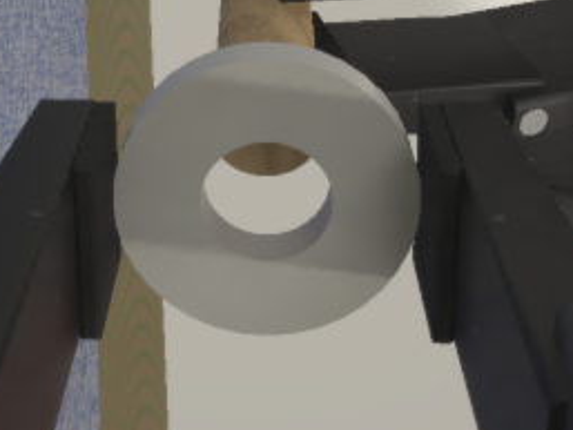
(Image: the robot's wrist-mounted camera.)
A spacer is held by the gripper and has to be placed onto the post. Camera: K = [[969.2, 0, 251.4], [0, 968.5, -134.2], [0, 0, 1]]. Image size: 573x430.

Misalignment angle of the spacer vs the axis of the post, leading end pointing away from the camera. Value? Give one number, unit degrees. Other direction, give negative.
10

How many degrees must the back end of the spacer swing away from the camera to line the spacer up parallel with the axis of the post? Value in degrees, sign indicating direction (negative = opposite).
10

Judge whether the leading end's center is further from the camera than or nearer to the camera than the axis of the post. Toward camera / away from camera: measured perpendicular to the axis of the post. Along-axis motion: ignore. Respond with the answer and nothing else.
further
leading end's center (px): (266, 178)
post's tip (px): (266, 131)
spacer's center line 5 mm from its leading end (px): (266, 202)
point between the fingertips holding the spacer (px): (266, 180)
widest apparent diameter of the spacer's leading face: 293 px
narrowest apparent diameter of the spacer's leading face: 263 px
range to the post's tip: 11.6 cm
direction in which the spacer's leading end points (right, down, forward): [0.02, -0.23, 0.97]
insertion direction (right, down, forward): [0.01, -0.38, 0.92]
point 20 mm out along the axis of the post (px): (266, 263)
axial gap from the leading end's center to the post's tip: 2.8 mm
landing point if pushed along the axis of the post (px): (266, 161)
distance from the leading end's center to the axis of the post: 4.3 mm
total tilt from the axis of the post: 10 deg
